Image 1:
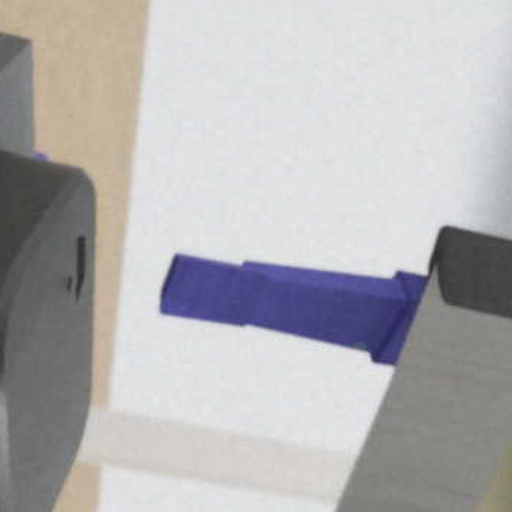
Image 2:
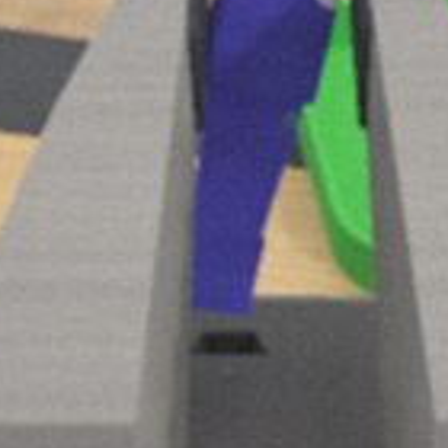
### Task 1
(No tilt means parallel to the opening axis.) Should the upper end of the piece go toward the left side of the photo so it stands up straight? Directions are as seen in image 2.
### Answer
Yes
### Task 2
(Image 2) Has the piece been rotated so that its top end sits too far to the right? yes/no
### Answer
yes
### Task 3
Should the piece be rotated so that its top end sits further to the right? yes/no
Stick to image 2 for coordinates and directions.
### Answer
no
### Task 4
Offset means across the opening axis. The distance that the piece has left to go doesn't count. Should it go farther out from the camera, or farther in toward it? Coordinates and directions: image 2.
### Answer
Farther out from the camera, 1.6 mm.
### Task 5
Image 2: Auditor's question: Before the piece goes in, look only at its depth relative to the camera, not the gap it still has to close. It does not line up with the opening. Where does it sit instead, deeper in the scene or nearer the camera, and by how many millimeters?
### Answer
Nearer the camera, 1.6 mm
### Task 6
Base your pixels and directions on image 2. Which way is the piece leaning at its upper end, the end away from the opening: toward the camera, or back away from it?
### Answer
Back away from it
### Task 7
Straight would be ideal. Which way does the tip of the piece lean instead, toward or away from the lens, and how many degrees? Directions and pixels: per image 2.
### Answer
Toward the lens, 17.0°
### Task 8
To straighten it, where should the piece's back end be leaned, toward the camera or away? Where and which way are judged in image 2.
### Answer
It should be leaned toward the camera.
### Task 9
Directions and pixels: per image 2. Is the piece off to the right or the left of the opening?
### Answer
It's off to the left.
